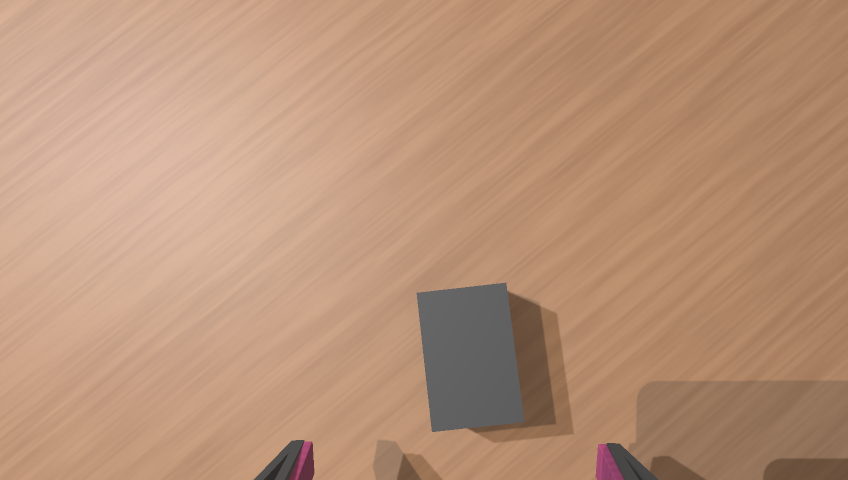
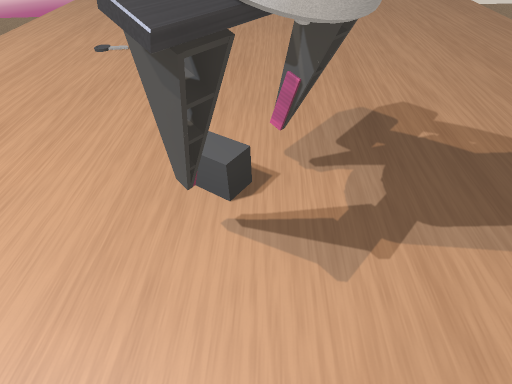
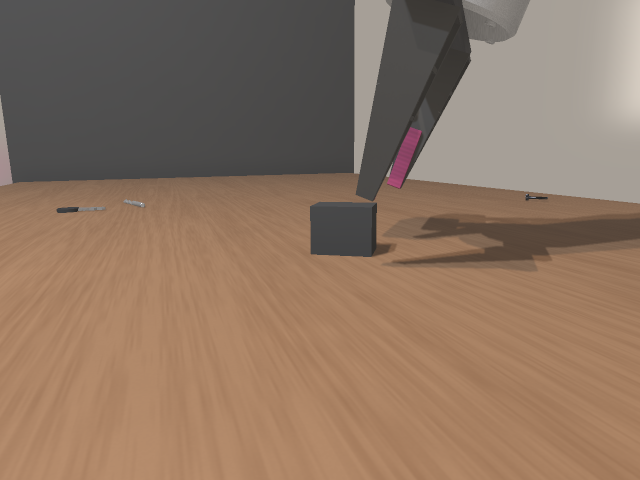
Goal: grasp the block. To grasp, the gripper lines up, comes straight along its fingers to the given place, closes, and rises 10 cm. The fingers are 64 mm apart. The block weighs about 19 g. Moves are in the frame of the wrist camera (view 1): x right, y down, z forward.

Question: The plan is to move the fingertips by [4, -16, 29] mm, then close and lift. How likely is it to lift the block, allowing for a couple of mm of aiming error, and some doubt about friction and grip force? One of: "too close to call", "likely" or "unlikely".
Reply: likely

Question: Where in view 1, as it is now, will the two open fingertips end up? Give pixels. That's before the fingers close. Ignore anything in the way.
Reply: [349, 357] and [577, 358]

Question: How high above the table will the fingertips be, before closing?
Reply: 8 mm
